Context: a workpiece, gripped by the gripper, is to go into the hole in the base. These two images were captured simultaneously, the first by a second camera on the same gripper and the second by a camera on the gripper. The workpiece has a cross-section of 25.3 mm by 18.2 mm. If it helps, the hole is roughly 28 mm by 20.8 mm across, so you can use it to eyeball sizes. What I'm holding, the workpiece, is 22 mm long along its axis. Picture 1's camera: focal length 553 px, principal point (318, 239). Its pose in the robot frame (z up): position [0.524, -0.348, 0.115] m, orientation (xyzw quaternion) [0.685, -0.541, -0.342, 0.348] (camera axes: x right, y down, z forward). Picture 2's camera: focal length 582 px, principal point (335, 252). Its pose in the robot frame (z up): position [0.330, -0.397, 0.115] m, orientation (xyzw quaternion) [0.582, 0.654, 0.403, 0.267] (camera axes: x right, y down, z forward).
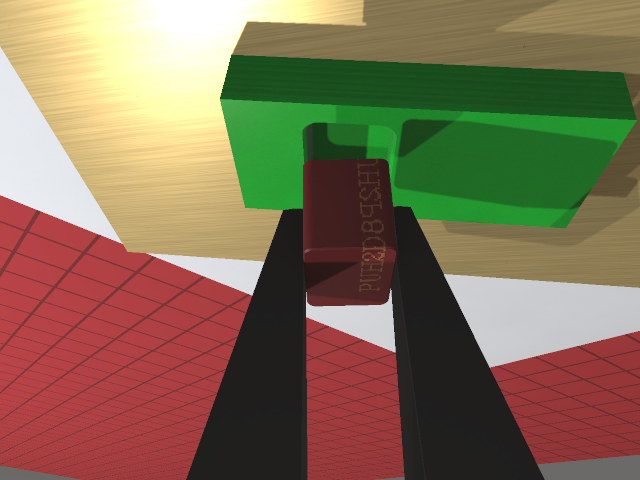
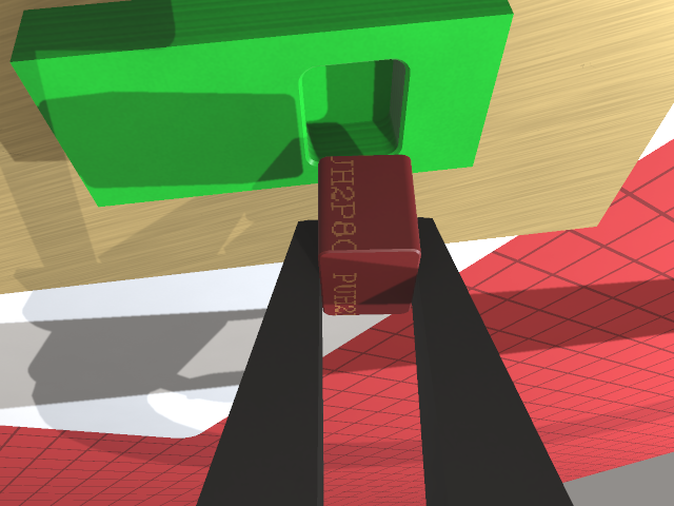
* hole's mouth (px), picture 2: (354, 118)
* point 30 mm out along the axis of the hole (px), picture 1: (339, 268)
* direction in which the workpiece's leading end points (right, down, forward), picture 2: [-0.01, -0.85, 0.53]
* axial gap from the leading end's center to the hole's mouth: 14.9 mm
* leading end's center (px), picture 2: (363, 194)
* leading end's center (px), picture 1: (344, 194)

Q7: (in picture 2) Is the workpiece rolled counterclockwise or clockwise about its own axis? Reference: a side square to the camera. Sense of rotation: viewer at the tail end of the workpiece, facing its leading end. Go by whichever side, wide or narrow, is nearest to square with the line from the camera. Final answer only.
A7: clockwise
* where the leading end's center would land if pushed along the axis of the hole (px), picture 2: (353, 142)
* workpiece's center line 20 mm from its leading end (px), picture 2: (367, 276)
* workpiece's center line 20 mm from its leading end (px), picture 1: (348, 271)

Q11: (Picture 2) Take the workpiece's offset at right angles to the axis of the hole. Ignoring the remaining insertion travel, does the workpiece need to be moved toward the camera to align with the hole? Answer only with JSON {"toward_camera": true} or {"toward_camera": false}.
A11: {"toward_camera": true}

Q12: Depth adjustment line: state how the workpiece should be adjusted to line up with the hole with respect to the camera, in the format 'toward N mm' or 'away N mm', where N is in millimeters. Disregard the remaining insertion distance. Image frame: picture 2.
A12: toward 7.5 mm
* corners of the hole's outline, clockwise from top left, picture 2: (301, 70), (407, 60), (397, 156), (309, 166)
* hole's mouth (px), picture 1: (348, 164)
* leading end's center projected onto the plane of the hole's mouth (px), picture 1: (349, 145)
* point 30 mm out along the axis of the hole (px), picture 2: (376, 233)
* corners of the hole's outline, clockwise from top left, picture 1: (305, 124), (394, 128), (384, 199), (309, 195)
